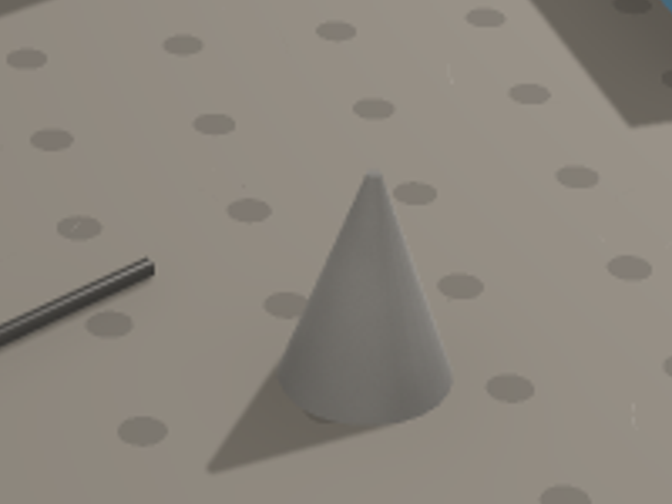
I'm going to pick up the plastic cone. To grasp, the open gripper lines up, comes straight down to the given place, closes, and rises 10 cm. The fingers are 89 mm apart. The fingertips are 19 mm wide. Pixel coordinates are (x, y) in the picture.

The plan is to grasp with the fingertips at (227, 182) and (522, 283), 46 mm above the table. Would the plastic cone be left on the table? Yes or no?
No
